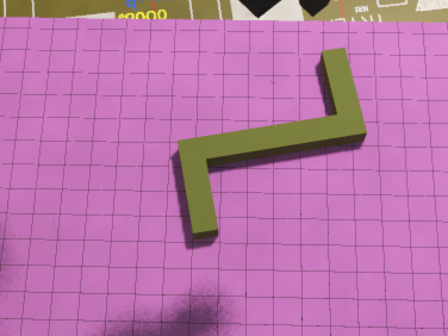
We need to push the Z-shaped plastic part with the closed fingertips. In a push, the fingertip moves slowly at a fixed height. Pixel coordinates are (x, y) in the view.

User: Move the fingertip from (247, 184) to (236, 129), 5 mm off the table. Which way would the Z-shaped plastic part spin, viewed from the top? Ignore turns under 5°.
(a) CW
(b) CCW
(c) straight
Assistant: a
